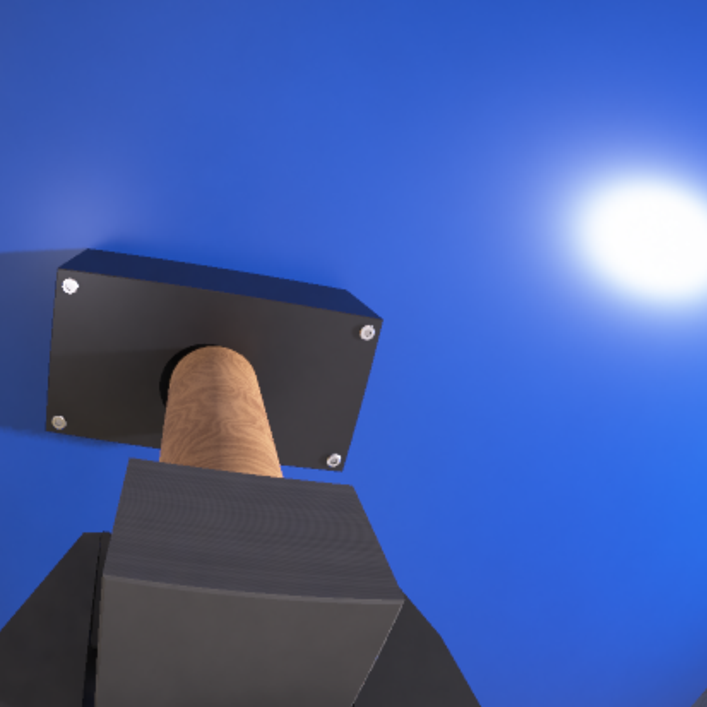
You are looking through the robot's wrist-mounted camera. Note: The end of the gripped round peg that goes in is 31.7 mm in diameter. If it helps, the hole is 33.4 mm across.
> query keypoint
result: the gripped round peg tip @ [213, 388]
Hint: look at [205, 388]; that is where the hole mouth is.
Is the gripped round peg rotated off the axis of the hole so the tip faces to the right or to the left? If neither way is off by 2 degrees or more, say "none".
none
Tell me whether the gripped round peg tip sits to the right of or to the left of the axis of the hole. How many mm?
right, 2.9 mm
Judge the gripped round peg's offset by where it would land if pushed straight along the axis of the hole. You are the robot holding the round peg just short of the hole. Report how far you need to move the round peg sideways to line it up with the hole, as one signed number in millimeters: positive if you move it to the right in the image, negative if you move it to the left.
-2.9 mm
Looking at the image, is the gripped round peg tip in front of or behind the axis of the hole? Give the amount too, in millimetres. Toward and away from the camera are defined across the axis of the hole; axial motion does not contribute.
behind, 0.3 mm
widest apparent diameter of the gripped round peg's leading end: 88 px
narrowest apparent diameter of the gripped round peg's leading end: 81 px
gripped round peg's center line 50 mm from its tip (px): [217, 453]
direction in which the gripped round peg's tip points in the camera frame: [-0.03, -0.32, 0.95]
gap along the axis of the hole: 0.1 mm
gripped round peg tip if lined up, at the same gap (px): [205, 388]
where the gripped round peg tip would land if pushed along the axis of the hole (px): [213, 388]
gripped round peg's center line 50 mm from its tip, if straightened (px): [217, 453]
